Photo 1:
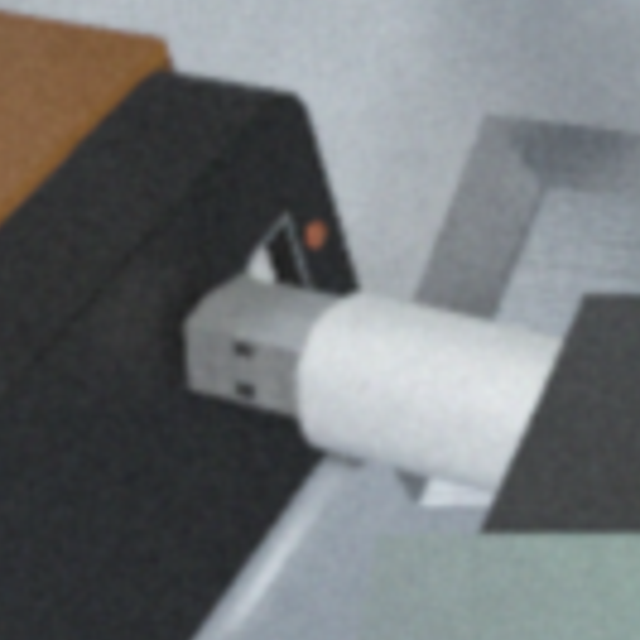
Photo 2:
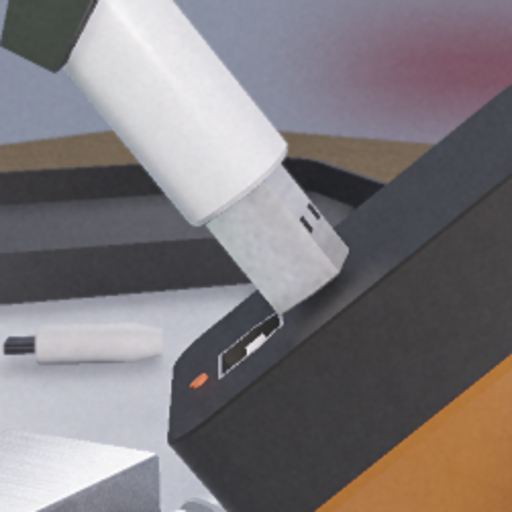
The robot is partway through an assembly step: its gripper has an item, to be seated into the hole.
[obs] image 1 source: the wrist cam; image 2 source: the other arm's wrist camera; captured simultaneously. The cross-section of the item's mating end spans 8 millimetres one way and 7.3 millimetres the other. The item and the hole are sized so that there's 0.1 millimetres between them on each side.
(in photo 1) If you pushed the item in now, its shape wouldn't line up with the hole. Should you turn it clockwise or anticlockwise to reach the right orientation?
Turn it anticlockwise.
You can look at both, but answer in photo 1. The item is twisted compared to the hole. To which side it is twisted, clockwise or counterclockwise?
Clockwise
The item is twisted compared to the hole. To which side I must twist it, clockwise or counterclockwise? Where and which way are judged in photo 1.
Counterclockwise
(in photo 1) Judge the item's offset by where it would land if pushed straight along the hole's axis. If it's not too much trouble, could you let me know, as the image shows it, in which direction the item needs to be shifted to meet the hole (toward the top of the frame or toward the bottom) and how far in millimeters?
Toward the top of the frame, 5.2 mm
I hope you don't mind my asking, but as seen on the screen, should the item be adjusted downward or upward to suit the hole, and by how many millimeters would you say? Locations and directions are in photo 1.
Upward, 5.2 mm
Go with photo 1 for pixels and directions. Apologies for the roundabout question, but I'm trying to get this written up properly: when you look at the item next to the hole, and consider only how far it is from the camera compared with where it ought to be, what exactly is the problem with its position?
It's too close to the camera
